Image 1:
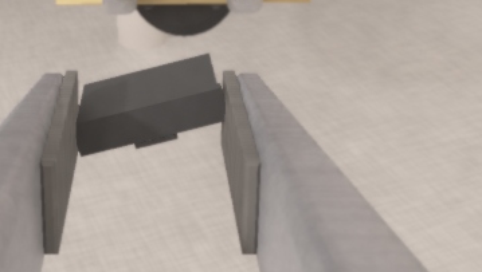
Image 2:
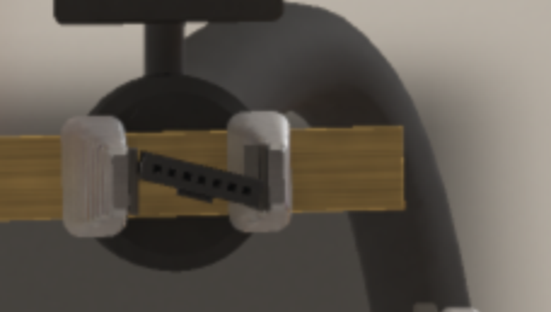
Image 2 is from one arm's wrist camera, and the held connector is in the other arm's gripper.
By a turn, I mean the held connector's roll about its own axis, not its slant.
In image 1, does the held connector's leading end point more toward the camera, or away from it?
Away

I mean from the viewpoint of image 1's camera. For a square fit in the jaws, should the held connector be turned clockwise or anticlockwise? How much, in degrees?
Clockwise, 15°

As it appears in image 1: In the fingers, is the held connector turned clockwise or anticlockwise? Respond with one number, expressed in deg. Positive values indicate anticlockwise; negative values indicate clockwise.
15

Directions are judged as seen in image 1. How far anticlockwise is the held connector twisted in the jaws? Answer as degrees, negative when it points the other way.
15
